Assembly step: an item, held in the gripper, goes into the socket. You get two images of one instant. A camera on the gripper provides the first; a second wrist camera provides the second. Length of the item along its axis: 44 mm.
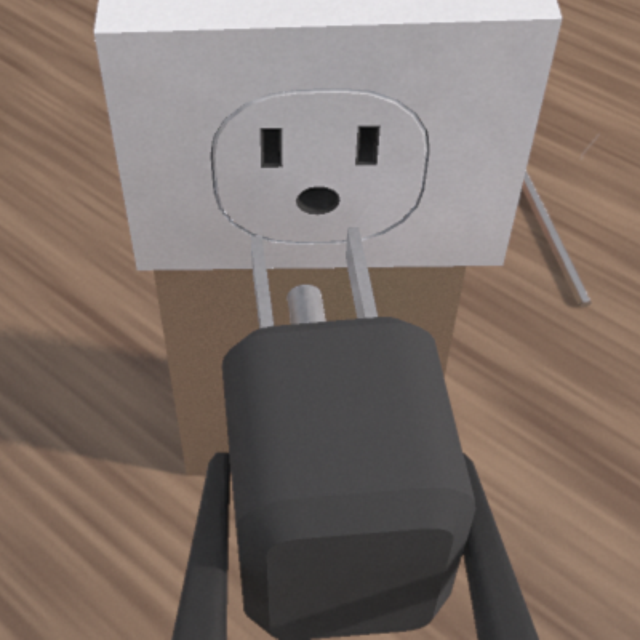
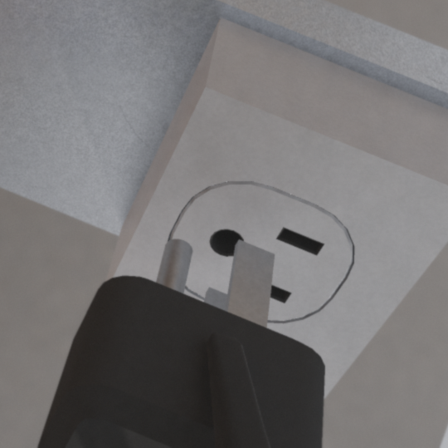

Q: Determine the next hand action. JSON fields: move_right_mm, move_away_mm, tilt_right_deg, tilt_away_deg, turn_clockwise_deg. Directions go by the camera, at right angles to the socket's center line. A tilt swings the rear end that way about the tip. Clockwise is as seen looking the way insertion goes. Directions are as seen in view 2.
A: {"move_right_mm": 7.7, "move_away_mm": 5.0, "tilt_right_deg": 2, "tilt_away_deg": -5, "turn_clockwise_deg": 0}
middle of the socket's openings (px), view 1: [318, 172]
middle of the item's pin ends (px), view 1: [303, 267]
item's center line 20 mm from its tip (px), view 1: [324, 396]
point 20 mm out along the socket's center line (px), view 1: [325, 293]
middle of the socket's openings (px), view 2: [257, 255]
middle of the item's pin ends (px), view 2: [211, 260]
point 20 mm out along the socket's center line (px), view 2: [250, 333]
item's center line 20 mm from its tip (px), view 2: [194, 351]
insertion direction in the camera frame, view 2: [0.24, -0.53, 0.82]
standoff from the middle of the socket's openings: 0.9 cm
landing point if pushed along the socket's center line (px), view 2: [216, 227]
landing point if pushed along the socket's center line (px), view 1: [301, 214]
